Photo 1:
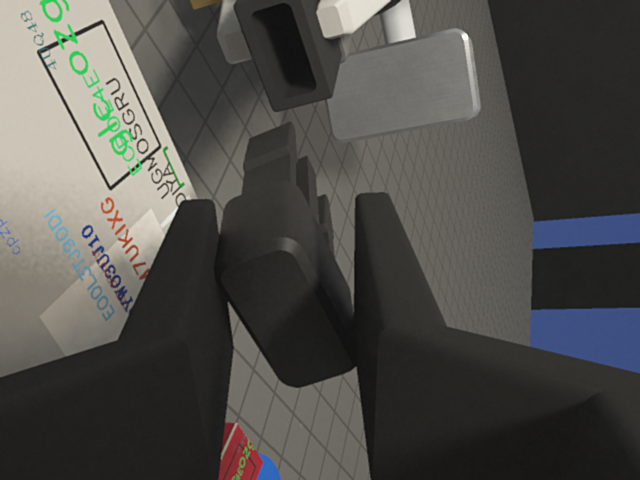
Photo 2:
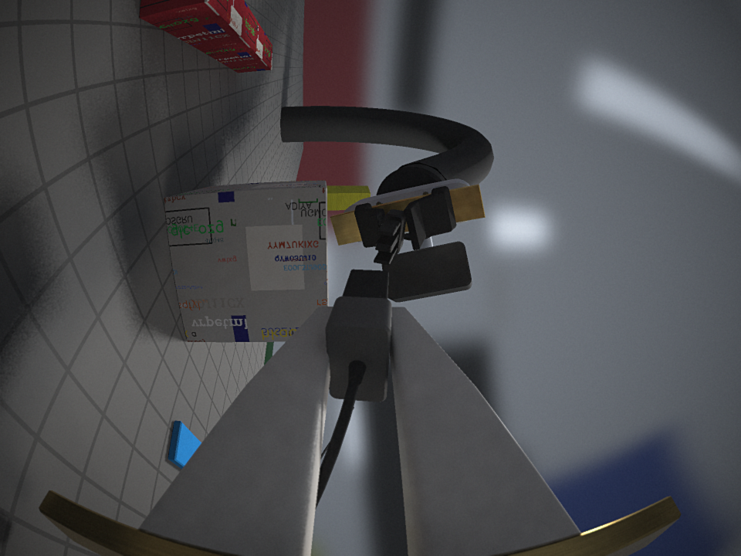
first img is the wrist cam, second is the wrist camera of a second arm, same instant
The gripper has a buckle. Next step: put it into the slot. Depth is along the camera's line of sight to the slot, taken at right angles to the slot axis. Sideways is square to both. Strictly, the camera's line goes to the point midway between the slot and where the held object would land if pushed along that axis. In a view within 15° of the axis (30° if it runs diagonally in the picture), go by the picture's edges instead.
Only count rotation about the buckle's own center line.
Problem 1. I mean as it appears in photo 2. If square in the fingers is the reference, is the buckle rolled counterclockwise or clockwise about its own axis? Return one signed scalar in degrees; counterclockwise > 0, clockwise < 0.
-21
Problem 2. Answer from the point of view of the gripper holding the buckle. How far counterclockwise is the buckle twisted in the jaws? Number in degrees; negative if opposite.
+21
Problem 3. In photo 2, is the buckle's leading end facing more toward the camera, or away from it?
Toward
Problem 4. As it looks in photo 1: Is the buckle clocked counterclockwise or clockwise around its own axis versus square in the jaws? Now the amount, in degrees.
Counterclockwise, 21 deg
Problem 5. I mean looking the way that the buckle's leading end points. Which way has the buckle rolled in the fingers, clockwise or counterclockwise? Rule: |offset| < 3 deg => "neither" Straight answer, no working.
Counterclockwise
